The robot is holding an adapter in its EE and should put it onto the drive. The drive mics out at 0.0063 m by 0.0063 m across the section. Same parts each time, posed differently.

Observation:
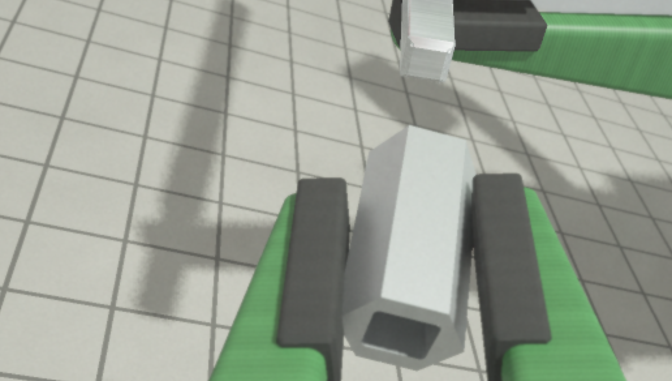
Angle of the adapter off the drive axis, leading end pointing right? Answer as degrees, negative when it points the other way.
6
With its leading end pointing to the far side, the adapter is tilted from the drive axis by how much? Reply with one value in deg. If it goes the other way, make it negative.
-7

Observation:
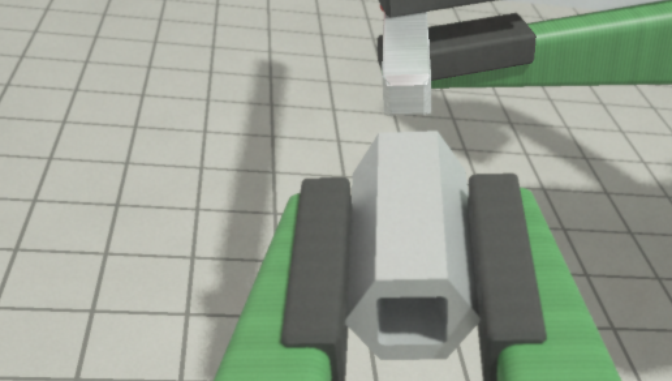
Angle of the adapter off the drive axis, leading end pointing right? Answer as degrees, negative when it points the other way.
0
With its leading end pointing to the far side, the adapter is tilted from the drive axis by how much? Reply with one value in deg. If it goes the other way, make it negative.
0

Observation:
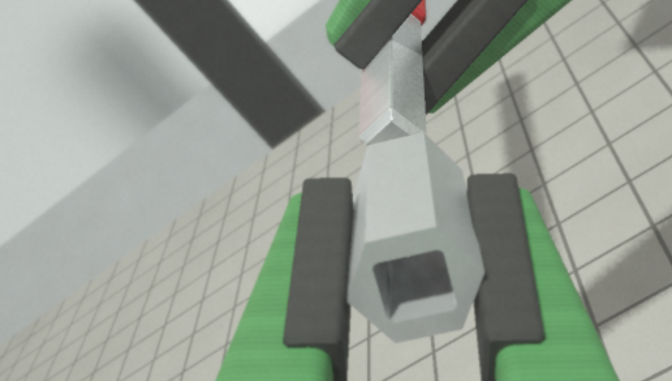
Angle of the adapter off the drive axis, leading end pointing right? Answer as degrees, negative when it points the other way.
-1
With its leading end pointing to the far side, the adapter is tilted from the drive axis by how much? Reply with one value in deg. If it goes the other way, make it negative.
14

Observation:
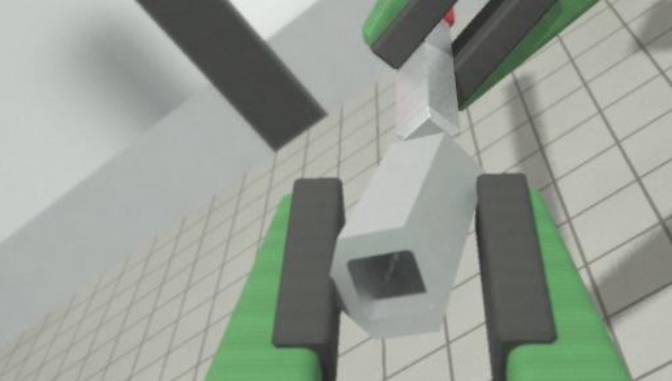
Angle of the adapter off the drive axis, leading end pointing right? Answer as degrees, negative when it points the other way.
11
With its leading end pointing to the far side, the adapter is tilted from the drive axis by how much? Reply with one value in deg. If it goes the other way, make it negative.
14

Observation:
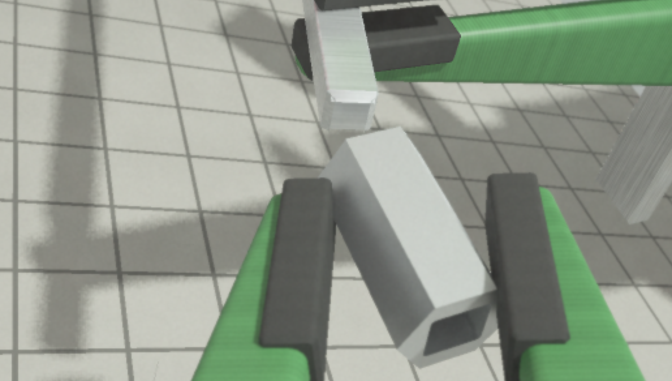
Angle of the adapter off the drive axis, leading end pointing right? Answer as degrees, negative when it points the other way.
-14
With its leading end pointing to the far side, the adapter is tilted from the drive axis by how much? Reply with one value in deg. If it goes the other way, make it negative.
-4

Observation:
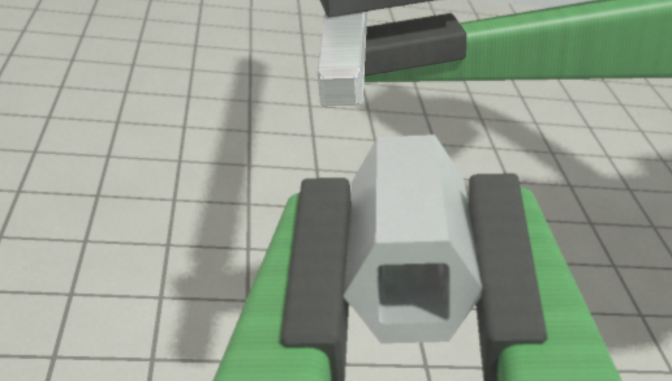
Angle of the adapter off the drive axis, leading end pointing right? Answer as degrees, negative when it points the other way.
0
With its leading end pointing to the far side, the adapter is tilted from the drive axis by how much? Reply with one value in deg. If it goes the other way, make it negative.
11

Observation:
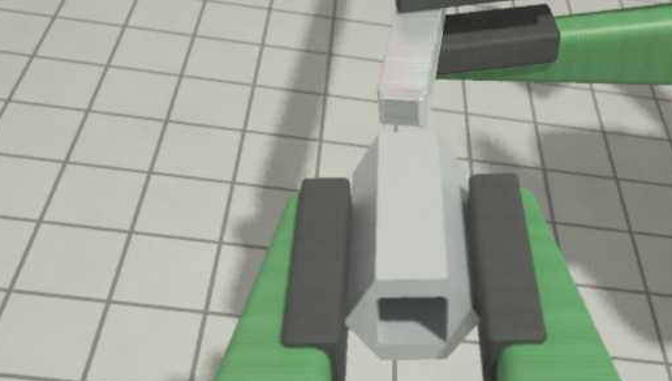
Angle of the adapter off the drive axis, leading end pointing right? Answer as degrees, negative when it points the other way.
-7
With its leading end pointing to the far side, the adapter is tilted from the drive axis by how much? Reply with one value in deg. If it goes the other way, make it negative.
10
